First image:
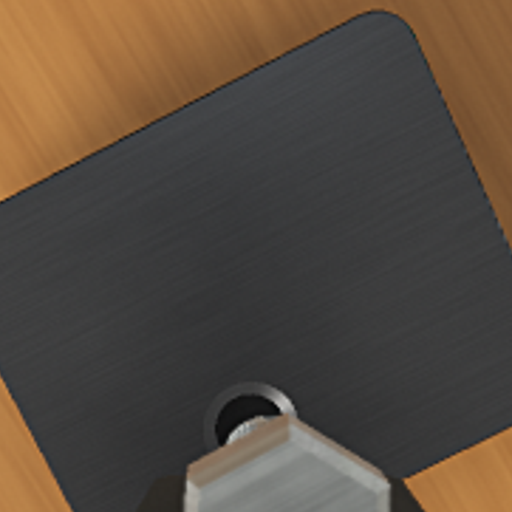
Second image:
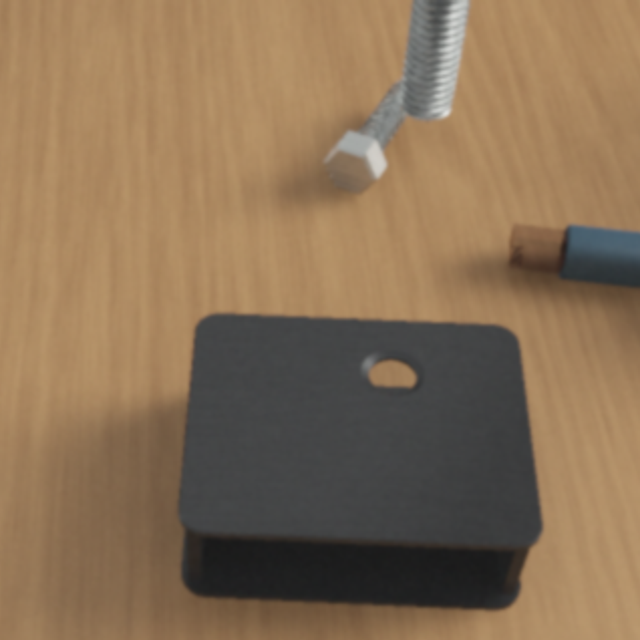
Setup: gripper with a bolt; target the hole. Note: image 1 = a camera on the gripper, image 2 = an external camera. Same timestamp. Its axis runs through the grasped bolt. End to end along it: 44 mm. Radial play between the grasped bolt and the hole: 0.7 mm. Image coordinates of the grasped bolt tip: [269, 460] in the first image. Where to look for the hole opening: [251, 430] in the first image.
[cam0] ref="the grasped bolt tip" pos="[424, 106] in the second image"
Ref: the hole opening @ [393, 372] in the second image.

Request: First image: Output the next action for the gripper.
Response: Shift the bolt 6.4 mm down in the image. Then slide it straight in.
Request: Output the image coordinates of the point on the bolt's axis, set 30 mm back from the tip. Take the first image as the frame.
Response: [279, 509]
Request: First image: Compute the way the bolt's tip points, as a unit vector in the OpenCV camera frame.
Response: [0.00, -0.21, 0.98]
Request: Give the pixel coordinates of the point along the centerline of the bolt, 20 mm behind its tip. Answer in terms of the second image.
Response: [440, 7]
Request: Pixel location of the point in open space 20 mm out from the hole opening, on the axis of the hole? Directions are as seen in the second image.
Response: [402, 313]
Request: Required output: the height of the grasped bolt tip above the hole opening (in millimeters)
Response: 79.4 mm
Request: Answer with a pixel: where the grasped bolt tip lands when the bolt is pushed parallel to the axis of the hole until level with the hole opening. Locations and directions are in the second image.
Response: [380, 389]
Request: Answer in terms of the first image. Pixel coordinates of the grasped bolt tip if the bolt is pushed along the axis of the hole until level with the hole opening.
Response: [254, 390]
